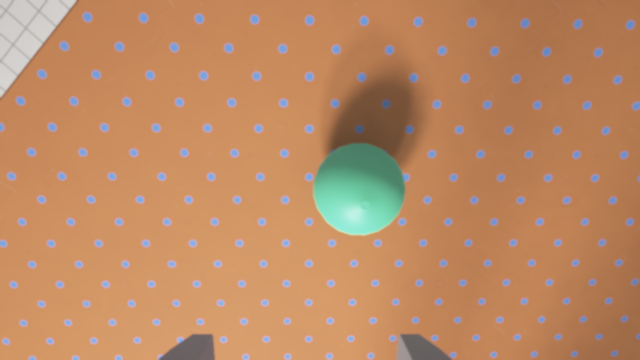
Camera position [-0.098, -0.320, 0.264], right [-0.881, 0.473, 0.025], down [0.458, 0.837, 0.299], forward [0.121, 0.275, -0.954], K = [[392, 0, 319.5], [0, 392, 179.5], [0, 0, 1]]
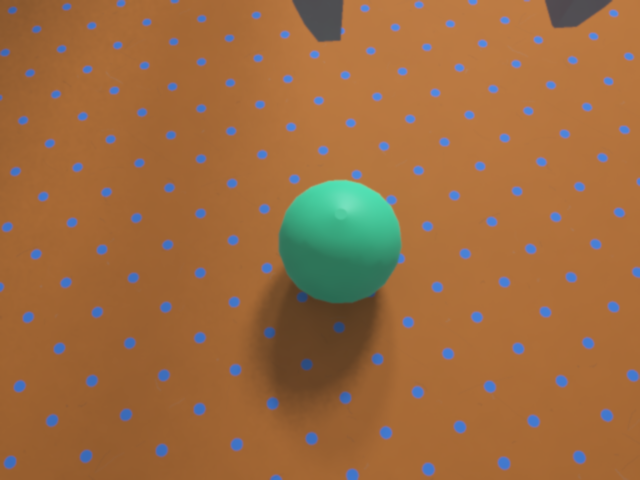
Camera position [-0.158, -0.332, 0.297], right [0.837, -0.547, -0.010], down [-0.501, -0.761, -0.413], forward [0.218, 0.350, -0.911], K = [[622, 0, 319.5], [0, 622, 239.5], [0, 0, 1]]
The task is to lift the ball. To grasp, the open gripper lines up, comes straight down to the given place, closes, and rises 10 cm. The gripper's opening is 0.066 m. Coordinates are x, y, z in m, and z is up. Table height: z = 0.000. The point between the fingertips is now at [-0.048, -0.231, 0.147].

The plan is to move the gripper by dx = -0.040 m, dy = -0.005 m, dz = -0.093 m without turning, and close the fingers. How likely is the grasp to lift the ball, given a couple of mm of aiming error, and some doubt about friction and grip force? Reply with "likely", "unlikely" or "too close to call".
unlikely

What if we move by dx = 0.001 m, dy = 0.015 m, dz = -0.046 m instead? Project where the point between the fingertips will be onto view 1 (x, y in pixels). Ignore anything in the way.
[319, 306]

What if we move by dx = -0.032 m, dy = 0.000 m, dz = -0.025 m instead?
[373, 277]
